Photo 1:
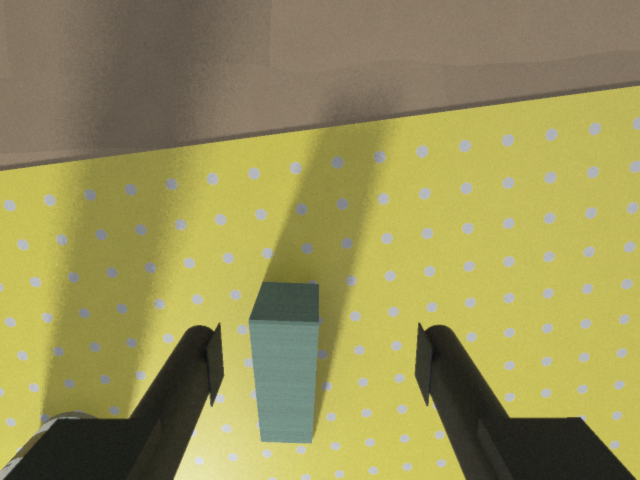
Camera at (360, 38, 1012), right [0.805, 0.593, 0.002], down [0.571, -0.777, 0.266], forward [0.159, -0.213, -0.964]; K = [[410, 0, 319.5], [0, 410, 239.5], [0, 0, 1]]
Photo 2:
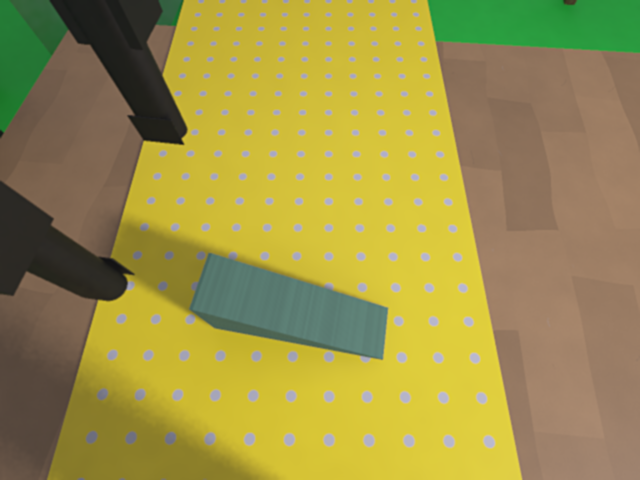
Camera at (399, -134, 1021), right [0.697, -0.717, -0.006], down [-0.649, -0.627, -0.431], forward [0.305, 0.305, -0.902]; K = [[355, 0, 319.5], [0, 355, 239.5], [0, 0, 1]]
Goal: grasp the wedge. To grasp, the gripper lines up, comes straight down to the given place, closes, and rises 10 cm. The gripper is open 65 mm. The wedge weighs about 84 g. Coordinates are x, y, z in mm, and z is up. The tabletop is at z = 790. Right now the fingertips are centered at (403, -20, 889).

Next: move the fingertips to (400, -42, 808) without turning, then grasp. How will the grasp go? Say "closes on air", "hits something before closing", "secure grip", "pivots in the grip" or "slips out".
secure grip
